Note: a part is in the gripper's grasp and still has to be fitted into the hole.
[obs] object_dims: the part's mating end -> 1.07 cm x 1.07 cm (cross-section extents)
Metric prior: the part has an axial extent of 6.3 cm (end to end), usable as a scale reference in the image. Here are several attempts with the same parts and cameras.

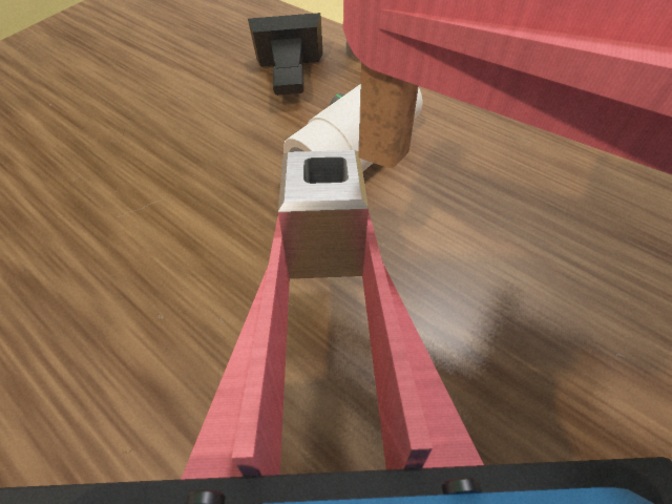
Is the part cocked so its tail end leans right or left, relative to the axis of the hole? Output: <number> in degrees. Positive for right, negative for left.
-1
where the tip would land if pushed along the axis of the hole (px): [382, 169]

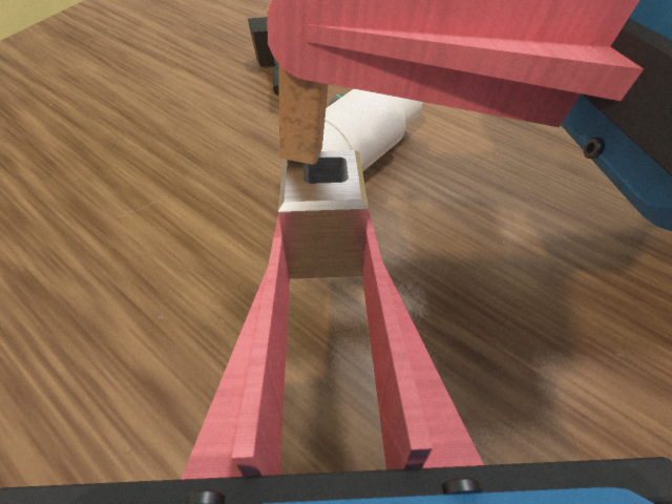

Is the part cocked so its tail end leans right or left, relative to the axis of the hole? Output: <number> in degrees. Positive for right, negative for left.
6

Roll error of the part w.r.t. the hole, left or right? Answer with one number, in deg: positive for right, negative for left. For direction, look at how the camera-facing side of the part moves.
-13

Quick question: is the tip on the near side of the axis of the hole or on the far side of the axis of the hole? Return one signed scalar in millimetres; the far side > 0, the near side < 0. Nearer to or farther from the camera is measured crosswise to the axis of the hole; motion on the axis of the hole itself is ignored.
7.9
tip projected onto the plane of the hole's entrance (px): [302, 154]

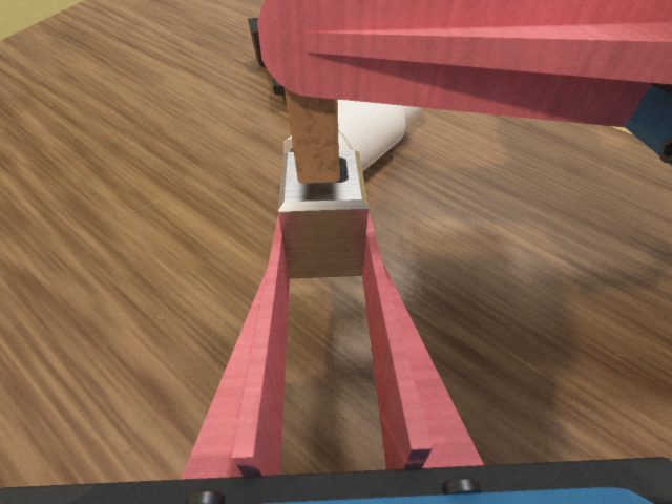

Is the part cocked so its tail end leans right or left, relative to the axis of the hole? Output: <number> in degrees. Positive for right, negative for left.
-2

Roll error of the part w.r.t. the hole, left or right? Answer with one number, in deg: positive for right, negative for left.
-1

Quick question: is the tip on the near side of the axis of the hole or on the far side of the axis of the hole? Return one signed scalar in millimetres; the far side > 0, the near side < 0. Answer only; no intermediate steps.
-5.0
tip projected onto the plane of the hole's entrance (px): [319, 180]

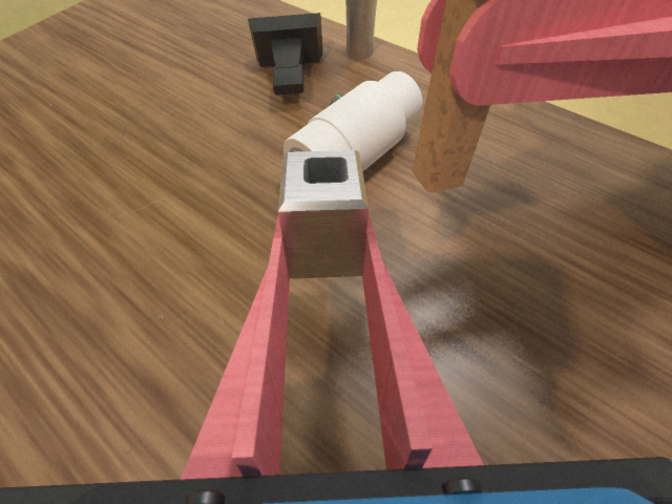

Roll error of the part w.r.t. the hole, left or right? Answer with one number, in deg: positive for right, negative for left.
15
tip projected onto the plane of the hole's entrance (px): [436, 178]

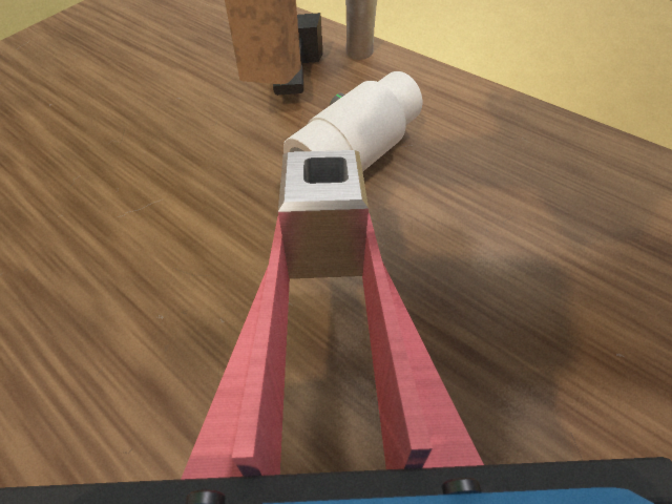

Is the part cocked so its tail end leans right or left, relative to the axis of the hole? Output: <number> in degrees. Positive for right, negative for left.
0

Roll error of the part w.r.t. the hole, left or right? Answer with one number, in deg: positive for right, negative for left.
-17

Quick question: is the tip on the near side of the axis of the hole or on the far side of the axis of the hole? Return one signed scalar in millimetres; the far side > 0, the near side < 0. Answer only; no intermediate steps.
-3.1
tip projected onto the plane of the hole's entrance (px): [285, 179]

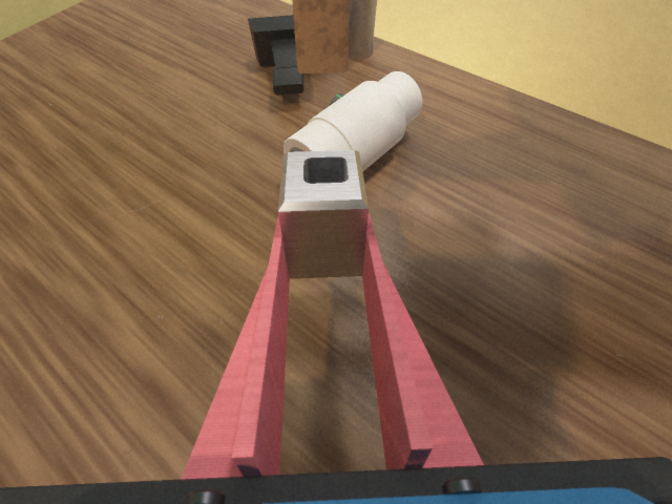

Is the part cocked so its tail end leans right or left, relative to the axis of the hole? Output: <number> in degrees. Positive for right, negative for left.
0

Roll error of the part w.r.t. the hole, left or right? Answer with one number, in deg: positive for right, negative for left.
0

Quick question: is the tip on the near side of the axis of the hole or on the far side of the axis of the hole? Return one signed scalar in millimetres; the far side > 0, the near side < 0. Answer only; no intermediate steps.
0.0
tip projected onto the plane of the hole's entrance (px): [325, 169]

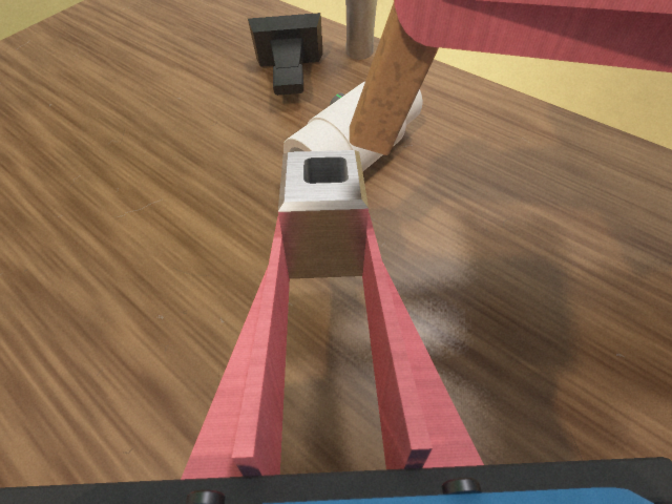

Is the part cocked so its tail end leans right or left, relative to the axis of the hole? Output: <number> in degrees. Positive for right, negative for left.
17

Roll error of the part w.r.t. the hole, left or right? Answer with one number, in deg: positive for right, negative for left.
-4

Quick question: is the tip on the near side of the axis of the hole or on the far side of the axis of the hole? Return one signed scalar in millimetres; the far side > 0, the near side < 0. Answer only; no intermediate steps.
1.0
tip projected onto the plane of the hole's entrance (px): [366, 168]

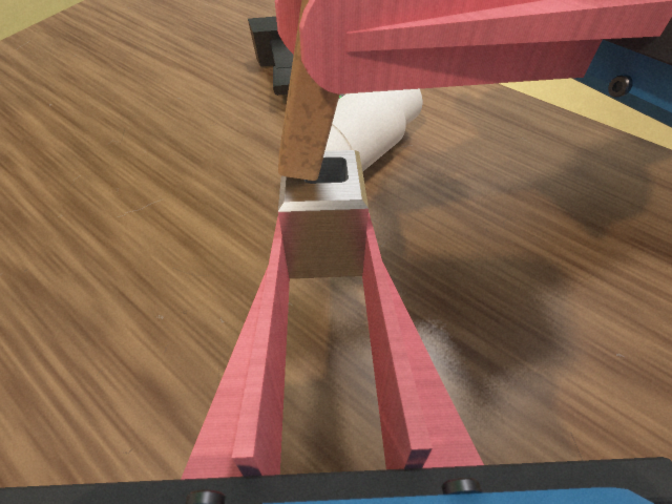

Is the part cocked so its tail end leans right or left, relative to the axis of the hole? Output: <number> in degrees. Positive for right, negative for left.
14

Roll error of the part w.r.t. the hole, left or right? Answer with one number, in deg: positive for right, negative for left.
2
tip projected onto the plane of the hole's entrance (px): [298, 170]
